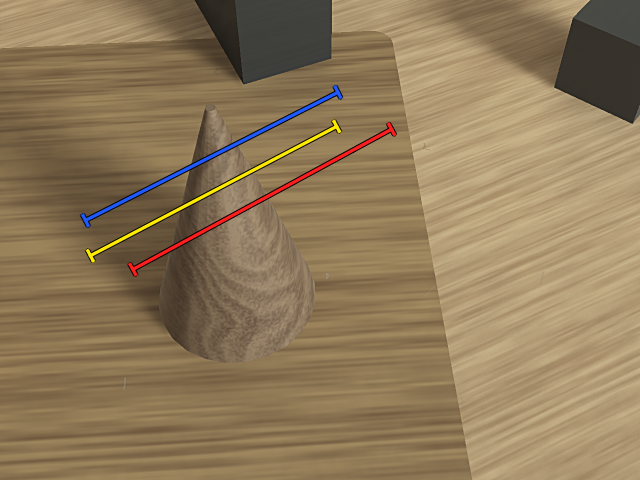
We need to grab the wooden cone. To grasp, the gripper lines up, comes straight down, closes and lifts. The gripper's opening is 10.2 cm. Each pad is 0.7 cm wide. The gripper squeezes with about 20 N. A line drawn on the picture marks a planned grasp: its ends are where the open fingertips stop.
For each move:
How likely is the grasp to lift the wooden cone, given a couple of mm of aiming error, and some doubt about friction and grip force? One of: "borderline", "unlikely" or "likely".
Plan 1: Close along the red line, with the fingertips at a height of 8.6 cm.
unlikely
